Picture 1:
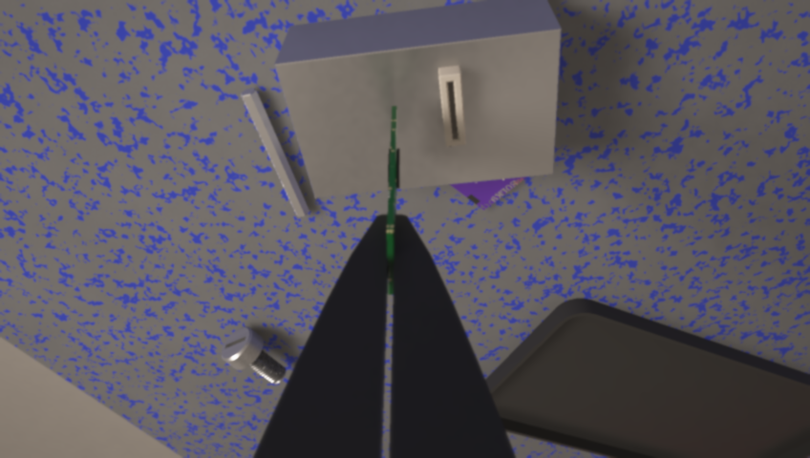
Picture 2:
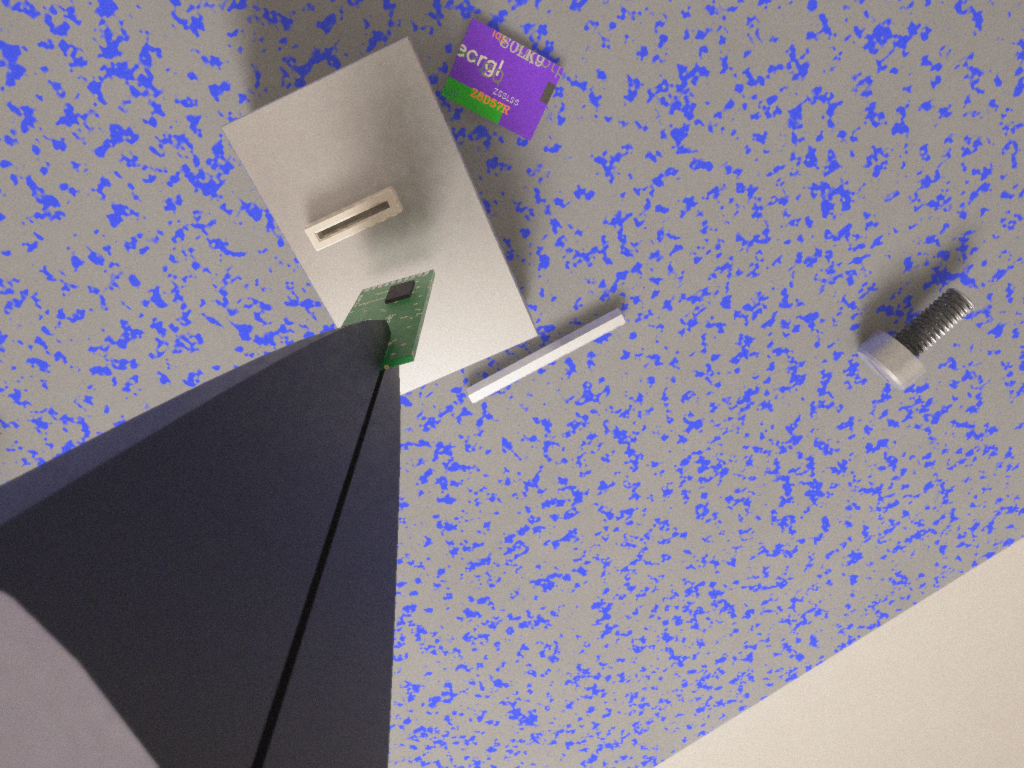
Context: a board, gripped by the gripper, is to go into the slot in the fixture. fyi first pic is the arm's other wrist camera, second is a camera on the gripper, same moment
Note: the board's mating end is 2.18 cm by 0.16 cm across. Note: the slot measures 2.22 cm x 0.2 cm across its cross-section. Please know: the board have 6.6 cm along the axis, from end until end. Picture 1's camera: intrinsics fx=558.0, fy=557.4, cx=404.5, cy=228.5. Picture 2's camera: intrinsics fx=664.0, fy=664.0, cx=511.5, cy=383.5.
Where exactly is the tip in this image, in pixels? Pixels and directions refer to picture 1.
(394, 134)
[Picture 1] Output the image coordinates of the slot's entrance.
(453, 112)
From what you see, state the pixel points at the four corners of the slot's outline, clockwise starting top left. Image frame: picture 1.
(447, 82), (453, 82), (458, 139), (452, 140)
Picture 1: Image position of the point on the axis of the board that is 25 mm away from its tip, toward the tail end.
(393, 174)
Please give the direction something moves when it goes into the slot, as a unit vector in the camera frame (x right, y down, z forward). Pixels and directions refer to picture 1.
[0.01, -0.67, 0.75]
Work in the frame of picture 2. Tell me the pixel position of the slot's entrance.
(353, 220)
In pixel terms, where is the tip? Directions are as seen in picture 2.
(398, 281)
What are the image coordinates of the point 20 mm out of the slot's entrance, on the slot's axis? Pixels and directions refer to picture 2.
(343, 235)
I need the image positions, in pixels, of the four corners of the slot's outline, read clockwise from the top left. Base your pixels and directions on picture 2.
(316, 233), (386, 201), (389, 207), (319, 239)
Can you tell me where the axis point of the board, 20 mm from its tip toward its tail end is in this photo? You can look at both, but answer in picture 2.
(390, 302)
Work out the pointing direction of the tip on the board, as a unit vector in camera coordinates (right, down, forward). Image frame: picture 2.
[-0.04, -0.42, 0.91]
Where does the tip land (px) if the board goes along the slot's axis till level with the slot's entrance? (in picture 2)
(399, 278)
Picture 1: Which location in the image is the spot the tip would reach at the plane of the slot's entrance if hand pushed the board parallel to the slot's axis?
(394, 129)
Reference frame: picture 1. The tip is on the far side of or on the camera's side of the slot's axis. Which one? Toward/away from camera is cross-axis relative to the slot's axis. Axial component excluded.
far side
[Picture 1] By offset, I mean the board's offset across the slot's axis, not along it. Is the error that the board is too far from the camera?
Yes
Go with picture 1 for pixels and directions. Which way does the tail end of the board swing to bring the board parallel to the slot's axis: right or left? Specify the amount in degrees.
0.7° left
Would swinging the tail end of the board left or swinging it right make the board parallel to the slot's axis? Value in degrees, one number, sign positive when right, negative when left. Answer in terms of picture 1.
-0.7
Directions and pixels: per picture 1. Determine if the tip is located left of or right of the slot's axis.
left
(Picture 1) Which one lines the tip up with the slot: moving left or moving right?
right
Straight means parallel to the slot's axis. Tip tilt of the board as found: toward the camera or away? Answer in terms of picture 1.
As found, the tip is tilted 3.1° away from the camera.
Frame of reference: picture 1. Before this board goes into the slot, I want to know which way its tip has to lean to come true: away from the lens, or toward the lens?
Toward the lens
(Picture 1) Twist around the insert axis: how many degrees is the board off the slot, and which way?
7.5°, clockwise
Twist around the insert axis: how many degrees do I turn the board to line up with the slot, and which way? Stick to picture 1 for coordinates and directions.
7.5°, counterclockwise
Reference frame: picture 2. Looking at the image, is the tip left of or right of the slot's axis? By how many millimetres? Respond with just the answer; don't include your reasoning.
11.9 mm right
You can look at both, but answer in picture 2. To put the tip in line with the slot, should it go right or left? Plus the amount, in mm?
11.9 mm left
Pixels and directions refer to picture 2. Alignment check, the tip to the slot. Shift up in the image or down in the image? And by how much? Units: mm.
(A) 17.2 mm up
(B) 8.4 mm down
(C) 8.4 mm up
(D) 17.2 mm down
A
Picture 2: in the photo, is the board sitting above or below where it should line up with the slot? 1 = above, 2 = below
2
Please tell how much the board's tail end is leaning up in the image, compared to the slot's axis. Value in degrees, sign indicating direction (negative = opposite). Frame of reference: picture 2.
-0.4
